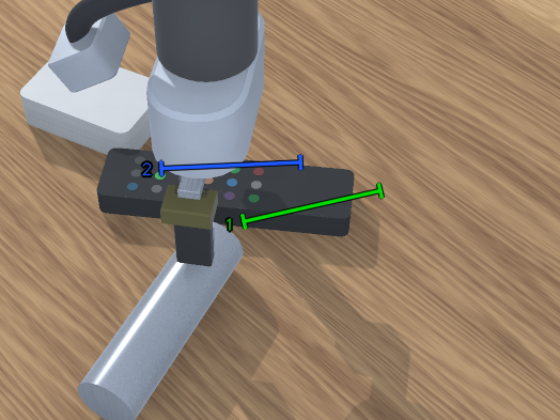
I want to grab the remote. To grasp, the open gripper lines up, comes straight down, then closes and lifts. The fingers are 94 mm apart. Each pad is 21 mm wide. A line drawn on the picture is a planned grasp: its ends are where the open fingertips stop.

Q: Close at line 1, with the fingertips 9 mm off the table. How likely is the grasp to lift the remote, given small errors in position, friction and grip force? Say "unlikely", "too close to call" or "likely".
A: unlikely
